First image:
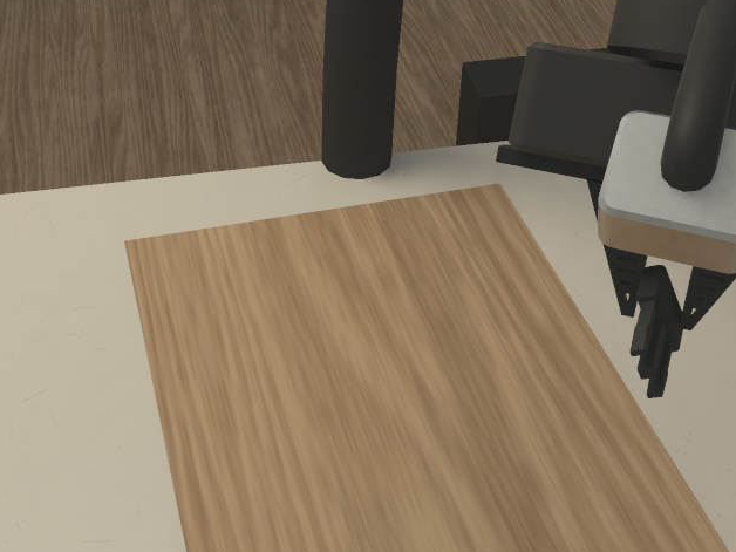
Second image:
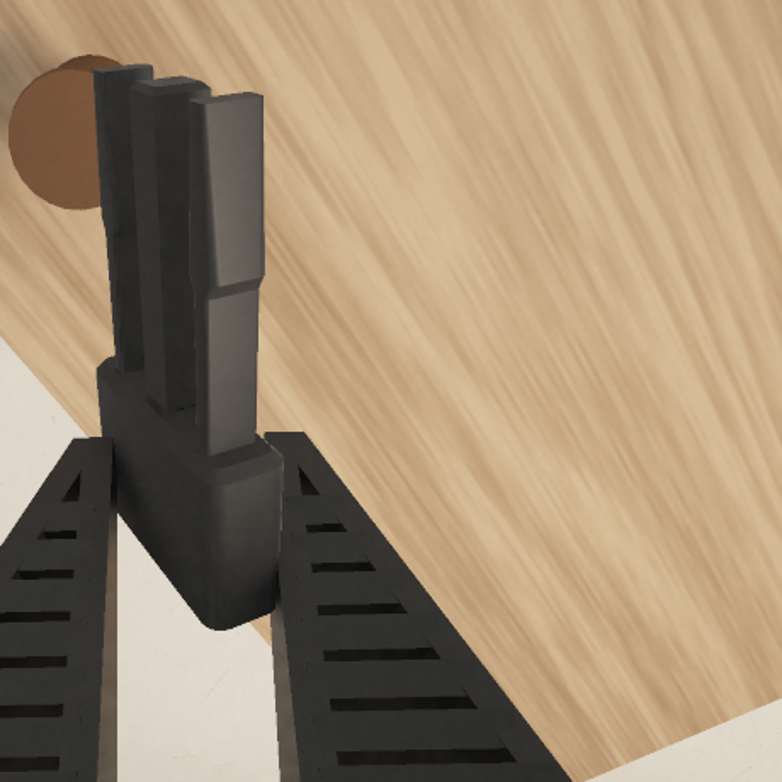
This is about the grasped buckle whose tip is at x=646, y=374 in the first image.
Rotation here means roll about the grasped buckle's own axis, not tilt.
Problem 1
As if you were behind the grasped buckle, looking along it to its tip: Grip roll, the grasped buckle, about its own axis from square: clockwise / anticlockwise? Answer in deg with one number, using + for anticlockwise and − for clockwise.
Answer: -27
